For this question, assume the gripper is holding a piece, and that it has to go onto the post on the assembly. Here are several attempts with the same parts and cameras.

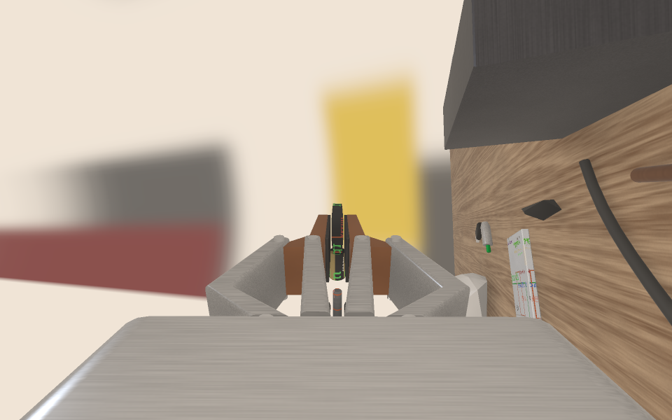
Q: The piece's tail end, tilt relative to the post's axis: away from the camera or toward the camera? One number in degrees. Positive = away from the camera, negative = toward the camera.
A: 0
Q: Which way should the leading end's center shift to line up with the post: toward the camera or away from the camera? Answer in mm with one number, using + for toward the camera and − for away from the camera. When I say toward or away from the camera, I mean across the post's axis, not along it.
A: 0.0
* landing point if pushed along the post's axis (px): (337, 290)
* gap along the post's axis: 9.5 mm

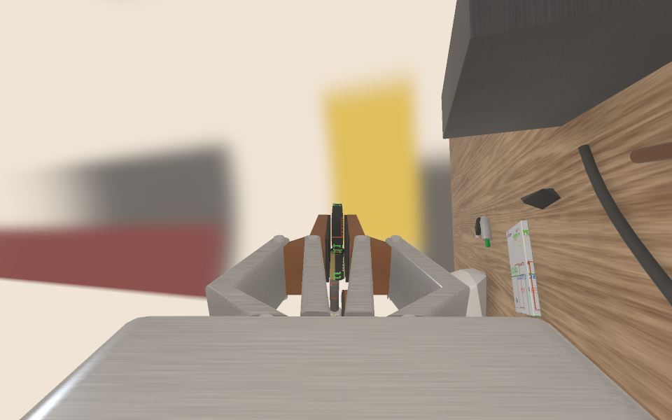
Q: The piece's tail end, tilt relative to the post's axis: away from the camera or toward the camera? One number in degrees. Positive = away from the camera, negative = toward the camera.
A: 0
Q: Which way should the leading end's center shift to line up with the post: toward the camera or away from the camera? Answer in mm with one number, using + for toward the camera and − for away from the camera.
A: -0.7
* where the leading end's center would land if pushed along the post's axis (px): (337, 278)
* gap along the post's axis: 1.5 mm

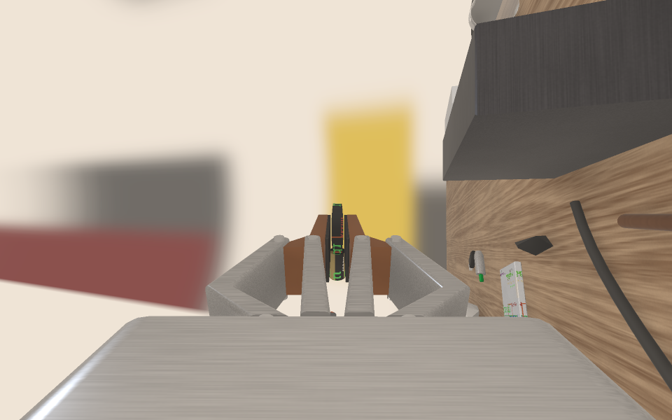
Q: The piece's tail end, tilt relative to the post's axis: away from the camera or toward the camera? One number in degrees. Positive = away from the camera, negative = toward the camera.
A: -4
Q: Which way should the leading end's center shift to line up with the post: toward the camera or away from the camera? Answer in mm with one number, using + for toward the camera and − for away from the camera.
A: +2.6
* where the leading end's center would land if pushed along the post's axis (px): (334, 311)
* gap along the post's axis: 24.1 mm

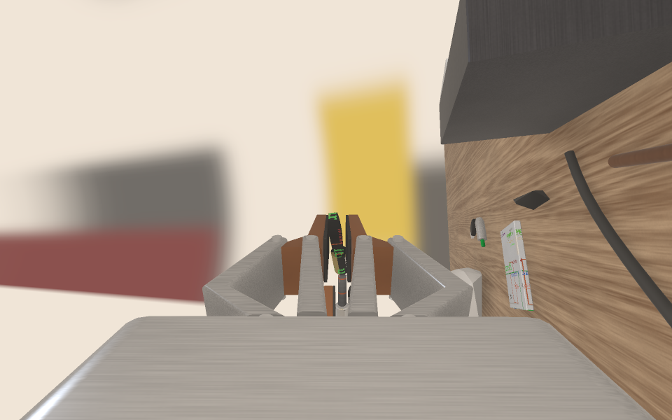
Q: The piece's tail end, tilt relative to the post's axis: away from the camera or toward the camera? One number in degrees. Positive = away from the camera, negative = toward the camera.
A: -24
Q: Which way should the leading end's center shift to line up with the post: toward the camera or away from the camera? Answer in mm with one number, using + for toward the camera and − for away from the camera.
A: -1.1
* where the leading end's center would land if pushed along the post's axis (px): (341, 275)
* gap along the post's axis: 5.1 mm

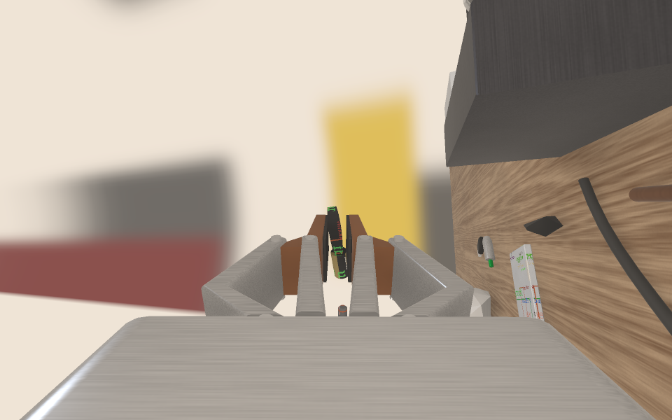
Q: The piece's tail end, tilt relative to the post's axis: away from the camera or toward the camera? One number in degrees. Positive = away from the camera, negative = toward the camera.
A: -12
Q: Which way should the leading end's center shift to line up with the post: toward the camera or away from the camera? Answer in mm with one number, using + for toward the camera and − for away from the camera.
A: +5.9
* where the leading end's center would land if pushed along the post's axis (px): (342, 301)
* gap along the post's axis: 19.5 mm

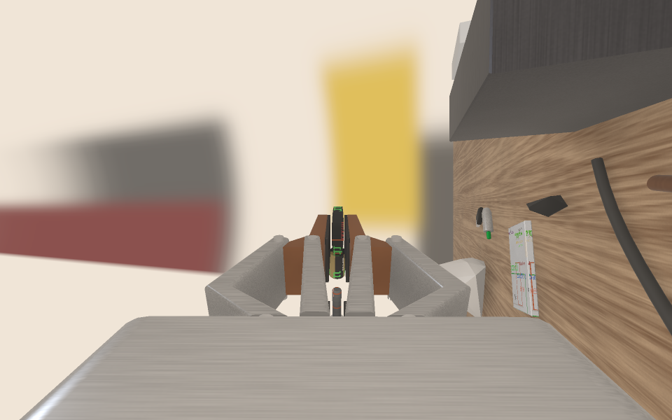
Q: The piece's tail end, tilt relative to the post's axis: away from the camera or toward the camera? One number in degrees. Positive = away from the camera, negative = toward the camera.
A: -4
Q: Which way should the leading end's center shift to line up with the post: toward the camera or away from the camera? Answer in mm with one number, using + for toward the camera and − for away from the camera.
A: +5.3
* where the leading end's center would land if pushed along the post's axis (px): (337, 283)
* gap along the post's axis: 7.2 mm
